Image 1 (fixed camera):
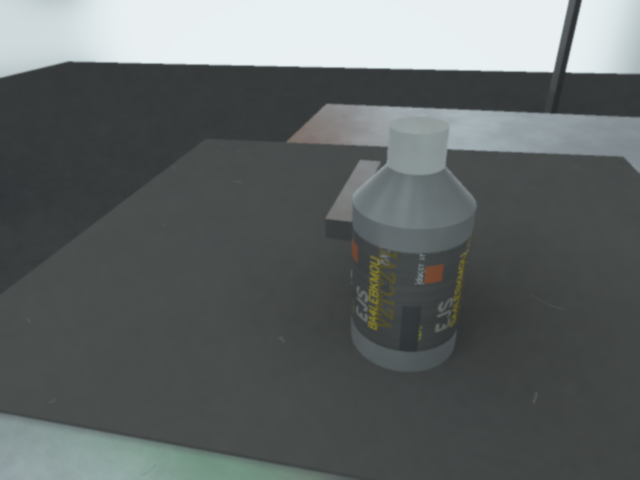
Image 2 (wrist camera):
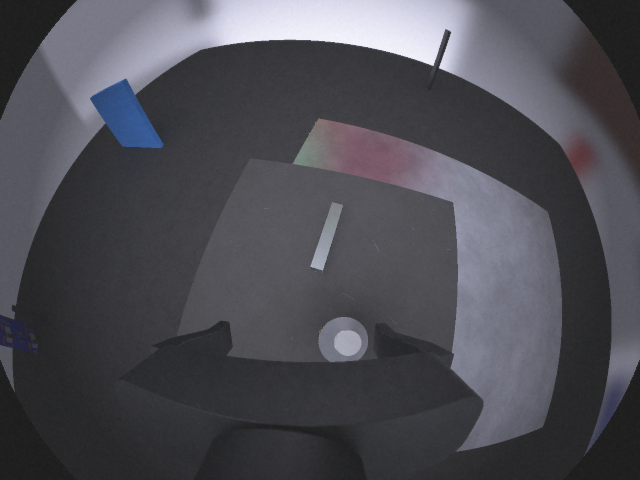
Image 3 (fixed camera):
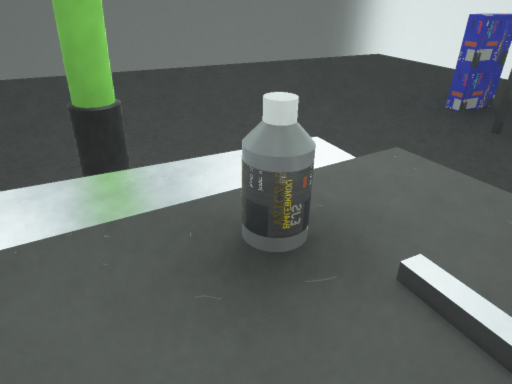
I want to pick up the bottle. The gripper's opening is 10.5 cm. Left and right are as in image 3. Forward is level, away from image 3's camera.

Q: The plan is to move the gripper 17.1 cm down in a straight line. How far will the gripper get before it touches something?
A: About 7.2 cm
